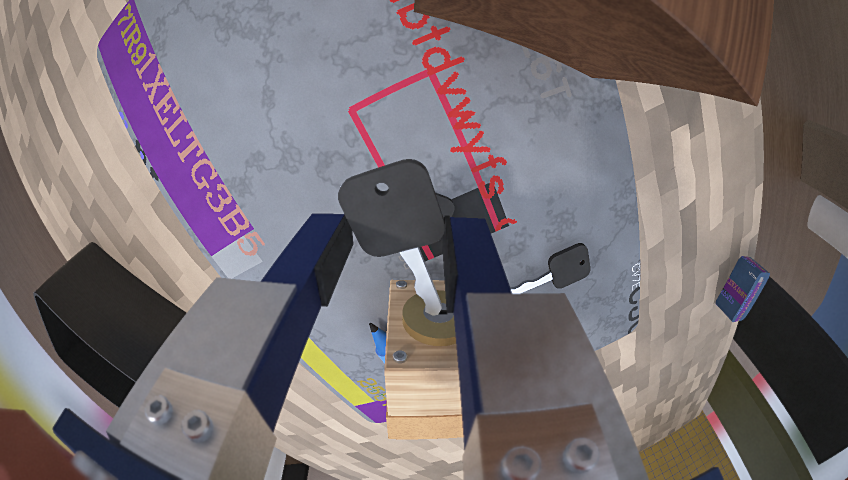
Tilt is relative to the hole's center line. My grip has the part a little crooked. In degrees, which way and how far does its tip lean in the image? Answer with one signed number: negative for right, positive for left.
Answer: -20°
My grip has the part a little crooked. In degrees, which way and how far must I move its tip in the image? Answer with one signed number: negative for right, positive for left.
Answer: 20°
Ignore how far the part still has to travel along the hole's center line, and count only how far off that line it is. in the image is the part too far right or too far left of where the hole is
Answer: too far left
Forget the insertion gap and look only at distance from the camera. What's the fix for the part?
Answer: Move it away from the camera.
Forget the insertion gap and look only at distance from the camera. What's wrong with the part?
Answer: Too close to the camera.
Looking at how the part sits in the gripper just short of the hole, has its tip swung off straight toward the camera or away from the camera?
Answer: Its tip has swung 6° away from the camera.
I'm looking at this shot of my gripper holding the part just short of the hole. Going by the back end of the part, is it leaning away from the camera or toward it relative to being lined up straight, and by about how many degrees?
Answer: Toward the camera, 6°
